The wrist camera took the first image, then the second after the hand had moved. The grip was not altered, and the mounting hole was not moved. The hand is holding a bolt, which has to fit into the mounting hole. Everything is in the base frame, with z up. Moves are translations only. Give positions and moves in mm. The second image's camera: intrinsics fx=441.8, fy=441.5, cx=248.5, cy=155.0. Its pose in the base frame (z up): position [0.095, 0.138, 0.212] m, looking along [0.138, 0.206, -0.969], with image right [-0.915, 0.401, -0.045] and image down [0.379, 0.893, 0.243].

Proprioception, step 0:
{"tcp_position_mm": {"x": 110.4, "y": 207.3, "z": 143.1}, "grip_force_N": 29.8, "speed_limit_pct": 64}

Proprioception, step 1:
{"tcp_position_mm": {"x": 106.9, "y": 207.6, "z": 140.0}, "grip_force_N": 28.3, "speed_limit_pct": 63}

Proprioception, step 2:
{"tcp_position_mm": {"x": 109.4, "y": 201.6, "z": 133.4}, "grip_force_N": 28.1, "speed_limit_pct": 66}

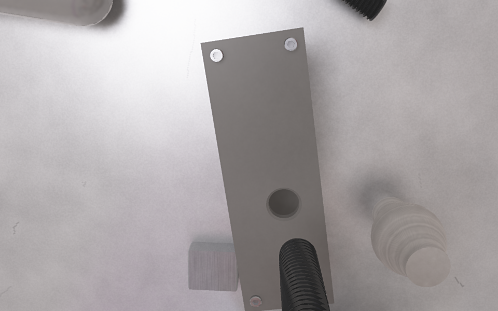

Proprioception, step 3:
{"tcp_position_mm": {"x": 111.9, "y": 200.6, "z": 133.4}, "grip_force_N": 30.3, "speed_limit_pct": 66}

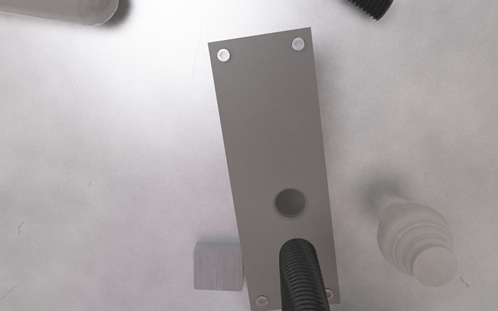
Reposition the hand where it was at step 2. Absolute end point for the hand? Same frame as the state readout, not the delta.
{"x": 109.4, "y": 201.6, "z": 133.4}
